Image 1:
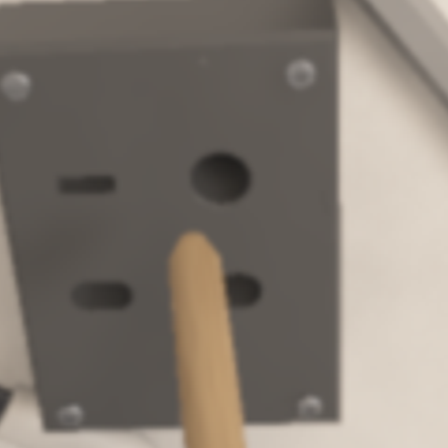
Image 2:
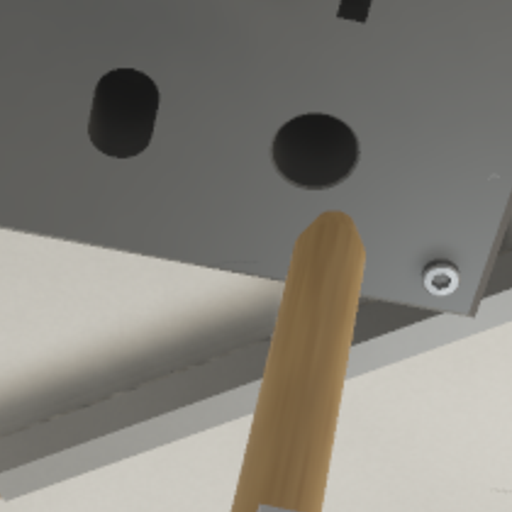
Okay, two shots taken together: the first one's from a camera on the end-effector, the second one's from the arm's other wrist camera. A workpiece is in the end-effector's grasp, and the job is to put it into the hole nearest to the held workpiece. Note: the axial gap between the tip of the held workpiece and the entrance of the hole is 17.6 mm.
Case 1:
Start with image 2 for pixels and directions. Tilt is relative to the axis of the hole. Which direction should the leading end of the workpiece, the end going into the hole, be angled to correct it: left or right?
left
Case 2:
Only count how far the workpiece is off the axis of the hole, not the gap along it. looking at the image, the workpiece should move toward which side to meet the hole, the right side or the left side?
the left side
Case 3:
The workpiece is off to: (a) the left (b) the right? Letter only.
b
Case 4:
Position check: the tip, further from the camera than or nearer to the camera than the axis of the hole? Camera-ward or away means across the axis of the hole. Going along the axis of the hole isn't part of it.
Nearer
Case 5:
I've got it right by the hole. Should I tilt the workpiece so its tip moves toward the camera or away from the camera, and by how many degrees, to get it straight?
Tip away from the camera, 4.5°
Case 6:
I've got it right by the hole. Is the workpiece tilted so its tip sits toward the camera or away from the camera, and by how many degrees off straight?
Tip toward the camera, 4.5°
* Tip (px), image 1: (192, 243)
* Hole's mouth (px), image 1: (220, 179)
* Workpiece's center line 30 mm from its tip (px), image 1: (213, 432)
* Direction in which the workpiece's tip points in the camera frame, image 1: [-0.12, -0.56, 0.82]
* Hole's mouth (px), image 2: (314, 151)
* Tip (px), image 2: (335, 226)
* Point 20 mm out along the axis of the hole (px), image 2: (317, 268)
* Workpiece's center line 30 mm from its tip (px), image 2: (282, 484)
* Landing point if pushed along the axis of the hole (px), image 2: (331, 127)
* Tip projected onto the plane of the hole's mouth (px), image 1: (198, 174)
